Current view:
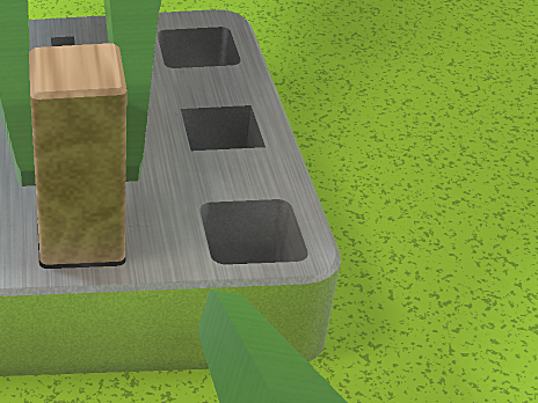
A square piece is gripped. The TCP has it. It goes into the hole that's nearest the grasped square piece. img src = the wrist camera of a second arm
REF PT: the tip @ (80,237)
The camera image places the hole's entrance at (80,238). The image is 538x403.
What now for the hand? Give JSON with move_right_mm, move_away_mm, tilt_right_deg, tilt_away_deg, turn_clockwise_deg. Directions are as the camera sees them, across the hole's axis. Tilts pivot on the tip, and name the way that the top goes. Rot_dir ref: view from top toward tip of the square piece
{"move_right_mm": -0.1, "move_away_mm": 0.1, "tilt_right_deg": 0, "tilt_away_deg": 0, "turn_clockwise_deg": 0}
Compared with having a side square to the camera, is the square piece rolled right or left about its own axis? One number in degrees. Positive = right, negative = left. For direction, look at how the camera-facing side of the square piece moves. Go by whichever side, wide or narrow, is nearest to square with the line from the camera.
2
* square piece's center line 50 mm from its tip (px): (76,80)
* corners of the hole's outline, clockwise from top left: (37,212), (118,208), (126,265), (39,269)
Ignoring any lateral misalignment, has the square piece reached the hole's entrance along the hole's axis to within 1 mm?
yes
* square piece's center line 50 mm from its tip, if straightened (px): (77,80)
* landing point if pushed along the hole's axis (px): (80,238)
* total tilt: 0°
